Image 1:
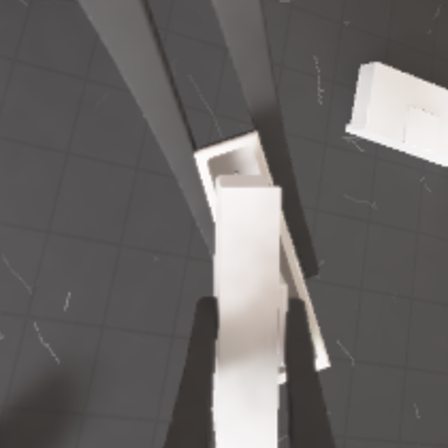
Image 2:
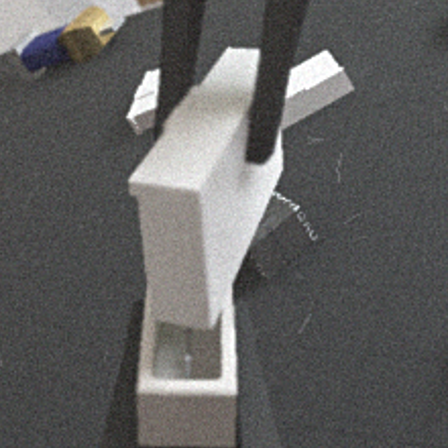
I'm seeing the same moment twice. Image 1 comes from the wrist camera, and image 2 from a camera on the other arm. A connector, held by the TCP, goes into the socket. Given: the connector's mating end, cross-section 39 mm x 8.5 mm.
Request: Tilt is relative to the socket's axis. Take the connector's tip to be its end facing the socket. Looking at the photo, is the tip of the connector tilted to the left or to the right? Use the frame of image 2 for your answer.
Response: To the right.

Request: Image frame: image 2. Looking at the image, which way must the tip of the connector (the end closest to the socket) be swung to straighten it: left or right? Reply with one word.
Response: left

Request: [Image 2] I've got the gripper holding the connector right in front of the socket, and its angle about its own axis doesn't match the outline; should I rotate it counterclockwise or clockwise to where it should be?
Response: Rotate it 19° counterclockwise.

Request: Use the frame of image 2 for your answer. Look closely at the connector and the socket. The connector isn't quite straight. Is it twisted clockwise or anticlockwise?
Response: clockwise

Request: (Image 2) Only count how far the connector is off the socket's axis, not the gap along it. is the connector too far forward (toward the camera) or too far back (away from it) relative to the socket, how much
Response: too far back, 3.1 mm

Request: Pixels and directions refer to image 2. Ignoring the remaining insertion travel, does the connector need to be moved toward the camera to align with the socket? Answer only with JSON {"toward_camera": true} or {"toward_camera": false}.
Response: {"toward_camera": true}

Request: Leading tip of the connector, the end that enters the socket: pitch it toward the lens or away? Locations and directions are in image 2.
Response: Away

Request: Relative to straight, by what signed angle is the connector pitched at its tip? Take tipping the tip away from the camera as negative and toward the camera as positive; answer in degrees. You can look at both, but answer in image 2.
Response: +4°

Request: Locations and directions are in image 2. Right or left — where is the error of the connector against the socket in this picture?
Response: Right
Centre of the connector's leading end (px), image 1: (238, 288)
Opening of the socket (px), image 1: (260, 257)
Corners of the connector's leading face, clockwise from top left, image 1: (216, 174), (263, 174), (260, 405), (211, 406)
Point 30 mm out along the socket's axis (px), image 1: (263, 297)
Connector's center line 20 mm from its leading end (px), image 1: (248, 323)
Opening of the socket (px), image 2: (190, 266)
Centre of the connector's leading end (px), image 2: (225, 234)
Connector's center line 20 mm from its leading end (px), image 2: (216, 114)
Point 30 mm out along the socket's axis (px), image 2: (189, 89)
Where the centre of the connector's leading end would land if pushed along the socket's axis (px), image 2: (225, 252)
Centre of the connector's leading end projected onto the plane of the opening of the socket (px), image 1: (238, 283)
